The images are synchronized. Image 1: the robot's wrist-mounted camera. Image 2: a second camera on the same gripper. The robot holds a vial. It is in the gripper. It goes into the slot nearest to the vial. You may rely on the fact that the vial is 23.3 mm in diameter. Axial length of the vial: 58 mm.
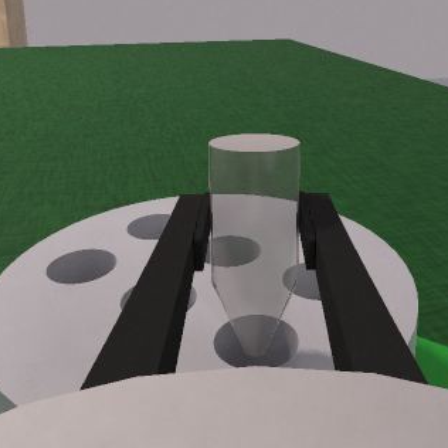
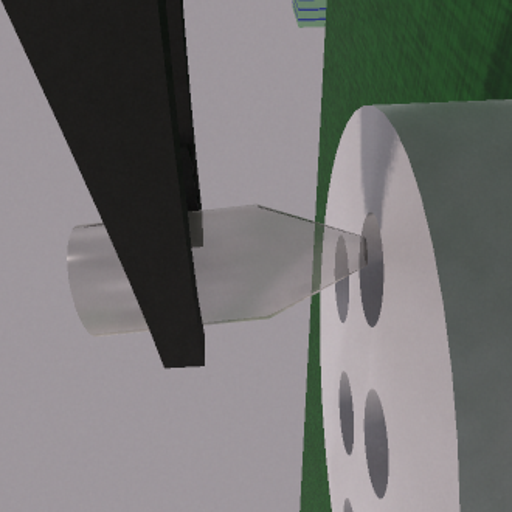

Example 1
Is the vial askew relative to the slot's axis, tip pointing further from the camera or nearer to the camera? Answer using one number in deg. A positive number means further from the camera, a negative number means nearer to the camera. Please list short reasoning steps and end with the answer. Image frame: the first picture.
Tip at (255, 350)
50 mm back along its center line: (254, 170)
If it were straight, that would be at (254, 176)
The difference has a component of 6.7 px further from the camera
At about 1.38 px/mm, that's 6.7 / 1.38 = 4.9 mm
Its tail end leans asin(4.9 / 50) = 6° that way, so its tip points nearer to the camera
So: -6
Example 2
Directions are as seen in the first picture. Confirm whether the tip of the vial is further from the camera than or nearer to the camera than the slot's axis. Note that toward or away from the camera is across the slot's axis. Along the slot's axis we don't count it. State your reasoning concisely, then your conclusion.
The first picture: tip at (255, 350), slot at (256, 340)
The second picture: tip at (365, 251), slot at (370, 270)
Let g be the gap along the axis, d the offset away from the first picture's camera, and s the offset to the right in the first picture
s ≈ -0.3 mm
In the first picture it looks -2.4 mm out along the axis: 0.8 g + 0.6 d = -2.4
In the second picture it looks -3.9 mm across the axis (down is positive): 0.61 d - 0.8 s = -3.9
Solving: g = 2.1 mm, d = -6.8 mm
So: nearer
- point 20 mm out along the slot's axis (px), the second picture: (277, 275)
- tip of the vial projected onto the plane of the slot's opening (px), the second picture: (375, 250)
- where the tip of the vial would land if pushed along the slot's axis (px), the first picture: (255, 356)
